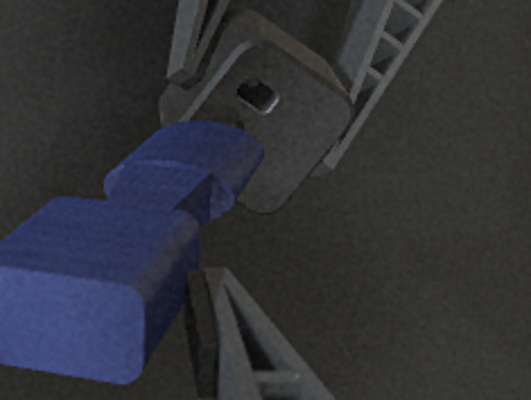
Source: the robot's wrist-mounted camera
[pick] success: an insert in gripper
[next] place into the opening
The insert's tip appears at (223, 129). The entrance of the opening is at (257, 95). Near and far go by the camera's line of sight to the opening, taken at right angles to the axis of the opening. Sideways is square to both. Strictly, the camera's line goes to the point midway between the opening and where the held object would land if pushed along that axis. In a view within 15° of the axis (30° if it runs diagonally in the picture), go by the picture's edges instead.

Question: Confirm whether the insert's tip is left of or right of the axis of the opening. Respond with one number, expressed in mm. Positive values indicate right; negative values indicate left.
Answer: -8.8
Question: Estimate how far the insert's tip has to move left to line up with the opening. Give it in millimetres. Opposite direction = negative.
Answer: -8.8
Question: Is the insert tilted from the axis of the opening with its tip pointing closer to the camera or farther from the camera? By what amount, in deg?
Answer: 16 deg farther
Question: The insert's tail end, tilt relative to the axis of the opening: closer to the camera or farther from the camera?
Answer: Closer
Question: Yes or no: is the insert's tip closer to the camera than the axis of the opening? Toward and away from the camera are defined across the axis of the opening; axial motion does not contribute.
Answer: Yes
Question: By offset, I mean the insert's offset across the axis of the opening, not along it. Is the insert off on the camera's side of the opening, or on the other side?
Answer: the camera's side
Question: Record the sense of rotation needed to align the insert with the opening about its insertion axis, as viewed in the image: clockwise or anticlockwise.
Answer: clockwise
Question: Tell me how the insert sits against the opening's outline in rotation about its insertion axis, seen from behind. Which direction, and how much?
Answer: Counterclockwise, 35 degrees
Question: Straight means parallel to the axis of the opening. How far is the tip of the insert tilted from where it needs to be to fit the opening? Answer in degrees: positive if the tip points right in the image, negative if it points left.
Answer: +14°
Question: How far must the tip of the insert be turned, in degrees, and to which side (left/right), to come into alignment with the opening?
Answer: 14 degrees, left
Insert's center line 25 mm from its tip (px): (195, 161)
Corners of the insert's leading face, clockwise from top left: (203, 114), (244, 118), (242, 144), (202, 140)
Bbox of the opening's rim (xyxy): [237, 77, 277, 112]
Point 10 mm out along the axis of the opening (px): (265, 112)
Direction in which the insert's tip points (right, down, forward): [0.31, -0.12, 0.94]
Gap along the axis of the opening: 22.8 mm
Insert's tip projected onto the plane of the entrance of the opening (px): (208, 87)
